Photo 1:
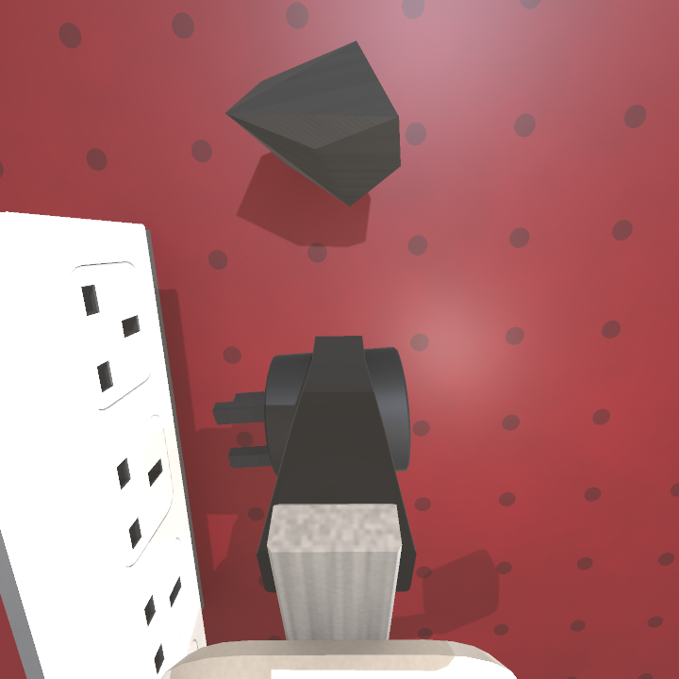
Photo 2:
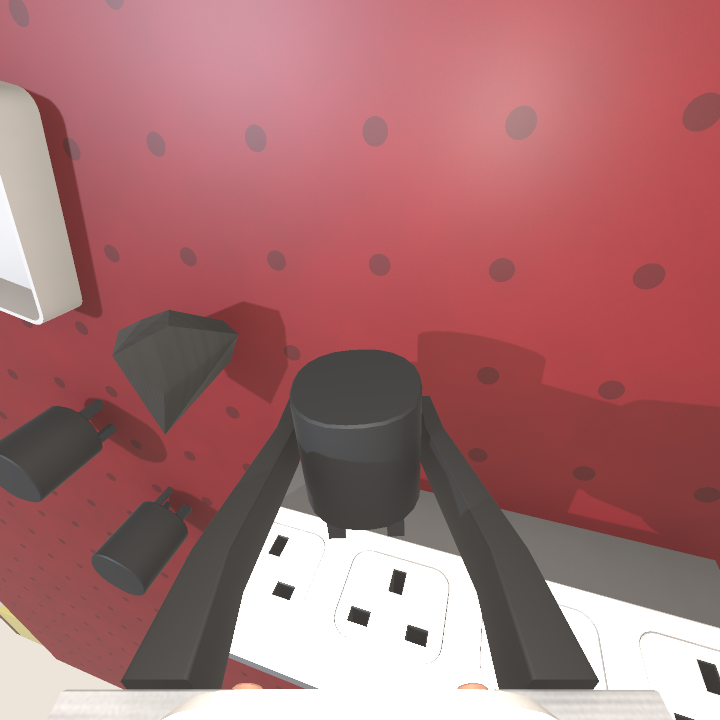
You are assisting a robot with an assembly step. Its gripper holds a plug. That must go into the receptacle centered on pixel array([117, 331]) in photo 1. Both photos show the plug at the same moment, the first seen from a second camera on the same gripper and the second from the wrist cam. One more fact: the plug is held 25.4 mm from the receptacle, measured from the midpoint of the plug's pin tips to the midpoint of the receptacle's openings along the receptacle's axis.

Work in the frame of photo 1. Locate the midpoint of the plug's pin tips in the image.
x=229, y=417
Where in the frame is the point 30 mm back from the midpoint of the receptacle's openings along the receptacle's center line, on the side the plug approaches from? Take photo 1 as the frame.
x=216, y=329
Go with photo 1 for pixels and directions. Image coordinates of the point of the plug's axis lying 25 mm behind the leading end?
x=296, y=413
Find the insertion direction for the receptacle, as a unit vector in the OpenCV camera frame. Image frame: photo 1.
[-1.00, 0.02, 0.01]
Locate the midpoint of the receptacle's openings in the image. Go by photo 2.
x=270, y=560
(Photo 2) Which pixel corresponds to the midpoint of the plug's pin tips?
x=366, y=512
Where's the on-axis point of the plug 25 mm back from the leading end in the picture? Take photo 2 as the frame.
x=362, y=468
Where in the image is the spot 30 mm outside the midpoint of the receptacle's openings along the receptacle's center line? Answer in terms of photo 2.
x=260, y=516
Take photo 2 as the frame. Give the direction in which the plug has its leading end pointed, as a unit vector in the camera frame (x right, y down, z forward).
[0.06, 0.85, 0.52]
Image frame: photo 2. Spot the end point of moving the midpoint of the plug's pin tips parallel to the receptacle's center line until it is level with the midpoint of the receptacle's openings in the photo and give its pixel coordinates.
x=366, y=549
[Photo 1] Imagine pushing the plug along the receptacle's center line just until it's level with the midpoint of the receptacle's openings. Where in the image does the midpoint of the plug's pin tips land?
x=161, y=419
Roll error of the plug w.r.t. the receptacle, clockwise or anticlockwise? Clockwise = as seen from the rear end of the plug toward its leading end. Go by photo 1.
anticlockwise
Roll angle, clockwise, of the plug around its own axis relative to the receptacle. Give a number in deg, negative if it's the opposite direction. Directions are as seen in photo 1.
-18
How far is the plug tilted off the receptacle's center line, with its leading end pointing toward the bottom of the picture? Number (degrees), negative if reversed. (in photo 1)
+3
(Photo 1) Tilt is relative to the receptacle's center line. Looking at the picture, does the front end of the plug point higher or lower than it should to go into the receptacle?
lower
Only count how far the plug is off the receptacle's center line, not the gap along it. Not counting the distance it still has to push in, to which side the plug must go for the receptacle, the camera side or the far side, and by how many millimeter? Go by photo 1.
To the camera side, 28.8 mm.
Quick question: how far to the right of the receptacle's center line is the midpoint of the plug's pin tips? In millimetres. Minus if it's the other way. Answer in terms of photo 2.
+41.1
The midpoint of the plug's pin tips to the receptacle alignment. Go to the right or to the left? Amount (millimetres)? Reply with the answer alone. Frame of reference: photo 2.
left, 41.1 mm
